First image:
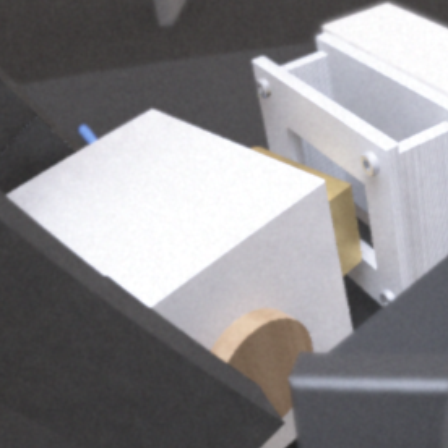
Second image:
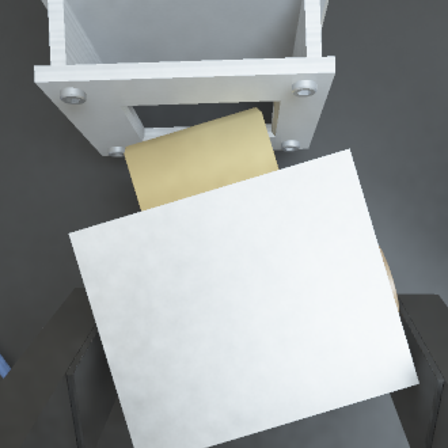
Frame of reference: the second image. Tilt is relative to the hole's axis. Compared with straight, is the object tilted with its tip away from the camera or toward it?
It's tilted with its tip away from the camera.

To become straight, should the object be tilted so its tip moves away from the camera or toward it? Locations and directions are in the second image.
It should be tilted so its tip moves toward the camera.

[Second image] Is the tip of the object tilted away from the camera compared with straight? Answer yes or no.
yes

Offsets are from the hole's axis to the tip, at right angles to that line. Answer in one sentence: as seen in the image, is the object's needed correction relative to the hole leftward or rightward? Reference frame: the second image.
Its needed correction is rightward.

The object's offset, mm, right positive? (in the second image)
-2 mm

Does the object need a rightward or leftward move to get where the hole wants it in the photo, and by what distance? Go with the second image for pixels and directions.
Rightward, 2 mm

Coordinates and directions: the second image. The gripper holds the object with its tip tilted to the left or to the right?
The tip is tilted to the left.

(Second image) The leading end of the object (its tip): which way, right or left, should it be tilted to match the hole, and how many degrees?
Right, 14°

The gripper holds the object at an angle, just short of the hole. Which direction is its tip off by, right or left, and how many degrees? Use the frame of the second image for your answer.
Left, 14 degrees
